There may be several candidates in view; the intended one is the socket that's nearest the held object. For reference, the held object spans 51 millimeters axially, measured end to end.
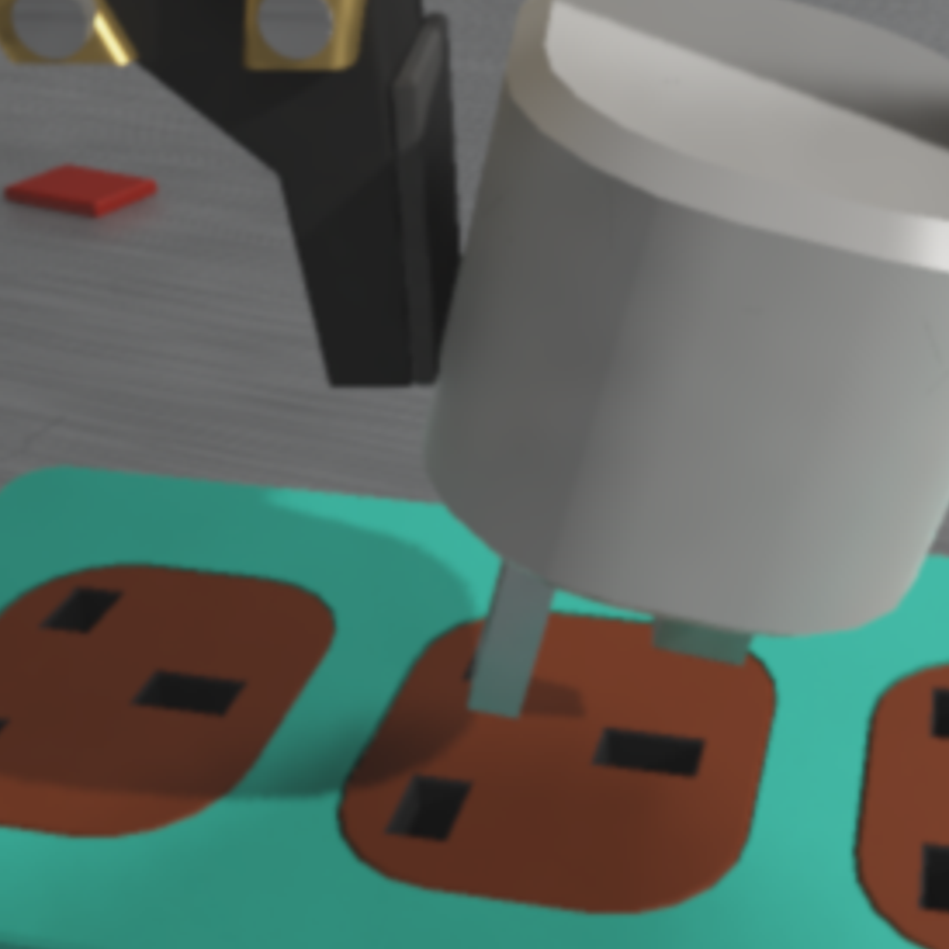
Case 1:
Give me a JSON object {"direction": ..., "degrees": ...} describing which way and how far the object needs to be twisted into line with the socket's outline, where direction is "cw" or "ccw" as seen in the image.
{"direction": "cw", "degrees": 12}
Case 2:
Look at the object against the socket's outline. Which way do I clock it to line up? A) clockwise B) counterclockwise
A
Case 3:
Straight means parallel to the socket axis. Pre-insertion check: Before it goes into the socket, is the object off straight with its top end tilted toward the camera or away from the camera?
Its top end is tilted 5° toward the camera.
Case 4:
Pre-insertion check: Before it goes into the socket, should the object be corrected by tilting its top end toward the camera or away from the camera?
Its top end should be tilted 5° away from the camera.
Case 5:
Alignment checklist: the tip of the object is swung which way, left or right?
left
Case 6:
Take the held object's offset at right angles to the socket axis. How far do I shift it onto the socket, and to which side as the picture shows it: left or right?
4.1 mm to the left
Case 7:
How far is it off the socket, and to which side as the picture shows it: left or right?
4.1 mm to the right
